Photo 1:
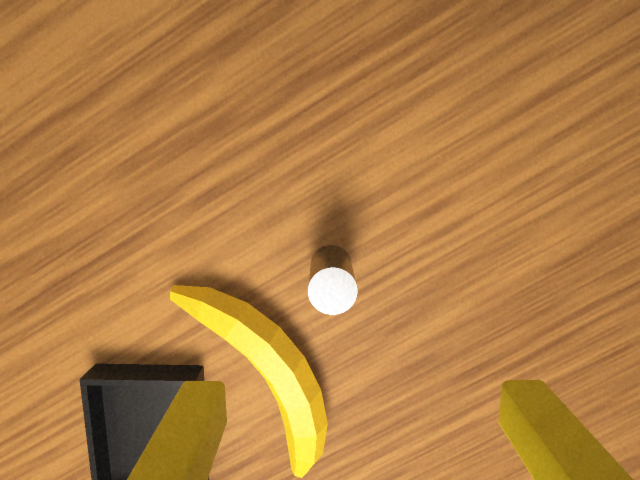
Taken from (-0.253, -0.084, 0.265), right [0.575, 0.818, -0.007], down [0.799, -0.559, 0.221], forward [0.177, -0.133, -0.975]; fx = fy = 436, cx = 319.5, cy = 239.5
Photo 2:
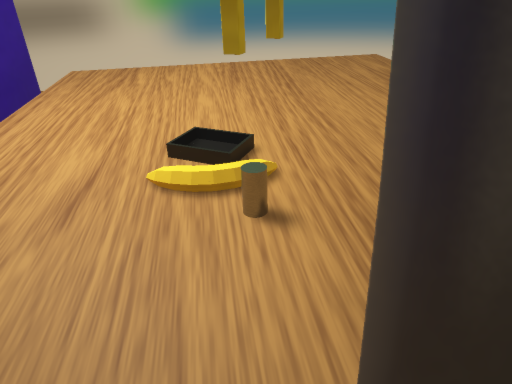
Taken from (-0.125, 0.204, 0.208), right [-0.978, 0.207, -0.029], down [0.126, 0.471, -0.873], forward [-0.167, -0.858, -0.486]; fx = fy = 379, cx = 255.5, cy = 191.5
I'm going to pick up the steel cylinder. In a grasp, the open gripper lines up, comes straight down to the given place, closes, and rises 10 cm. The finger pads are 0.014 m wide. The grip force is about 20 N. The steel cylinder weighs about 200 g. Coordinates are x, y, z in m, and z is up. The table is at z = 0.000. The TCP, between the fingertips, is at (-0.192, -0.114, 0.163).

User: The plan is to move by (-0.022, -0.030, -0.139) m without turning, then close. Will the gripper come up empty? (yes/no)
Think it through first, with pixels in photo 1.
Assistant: Open fingertips: (213, 260) and (339, 260)
Their height above the table: 0.024 m
Way in: a finger hits the steel cylinder at (344, 280).
Answer: yes
